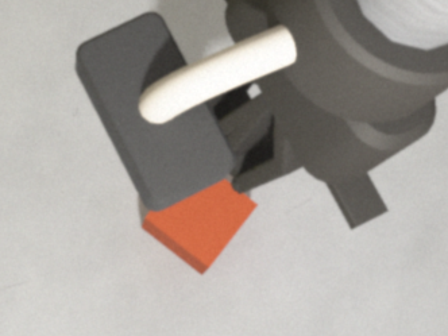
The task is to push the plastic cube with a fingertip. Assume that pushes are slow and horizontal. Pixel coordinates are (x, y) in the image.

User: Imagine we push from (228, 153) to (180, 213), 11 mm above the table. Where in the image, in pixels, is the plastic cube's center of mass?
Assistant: (198, 216)

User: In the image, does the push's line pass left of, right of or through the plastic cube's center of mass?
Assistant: Left of it

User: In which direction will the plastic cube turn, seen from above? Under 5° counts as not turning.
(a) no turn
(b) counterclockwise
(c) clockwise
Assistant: b
